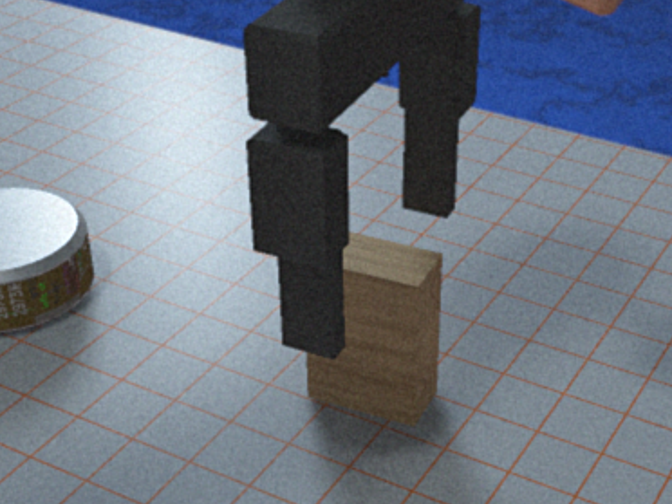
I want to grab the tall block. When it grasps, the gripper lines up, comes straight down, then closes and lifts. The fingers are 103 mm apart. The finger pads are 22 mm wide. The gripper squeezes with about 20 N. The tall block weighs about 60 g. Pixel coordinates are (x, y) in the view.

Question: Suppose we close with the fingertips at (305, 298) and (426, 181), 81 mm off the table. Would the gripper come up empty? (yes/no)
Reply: yes
